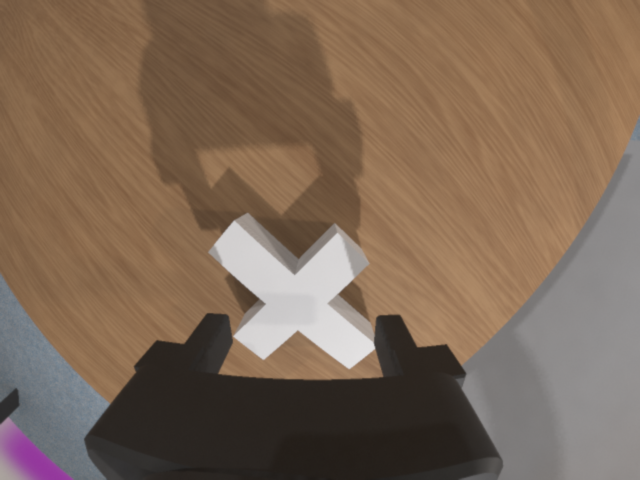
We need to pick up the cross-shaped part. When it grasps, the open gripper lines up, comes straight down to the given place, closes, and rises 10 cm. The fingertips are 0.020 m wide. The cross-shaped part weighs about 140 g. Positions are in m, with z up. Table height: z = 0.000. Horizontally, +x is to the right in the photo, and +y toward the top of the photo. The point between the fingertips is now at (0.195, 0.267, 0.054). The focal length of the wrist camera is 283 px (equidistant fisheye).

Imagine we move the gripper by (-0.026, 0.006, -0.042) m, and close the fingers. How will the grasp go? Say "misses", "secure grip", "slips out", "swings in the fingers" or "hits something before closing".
hits something before closing

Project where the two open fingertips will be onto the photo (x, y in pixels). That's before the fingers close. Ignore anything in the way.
(212, 287) and (324, 289)

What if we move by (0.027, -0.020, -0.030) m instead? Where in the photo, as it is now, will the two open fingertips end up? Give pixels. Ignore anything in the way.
(287, 331) and (403, 329)

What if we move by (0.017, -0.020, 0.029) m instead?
(255, 394) and (412, 390)

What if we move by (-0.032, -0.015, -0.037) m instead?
(206, 316) and (315, 320)

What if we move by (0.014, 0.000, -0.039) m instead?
(268, 299) and (384, 298)

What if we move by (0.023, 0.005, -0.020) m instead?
(277, 305) and (405, 303)

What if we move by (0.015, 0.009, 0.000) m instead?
(256, 315) and (402, 313)
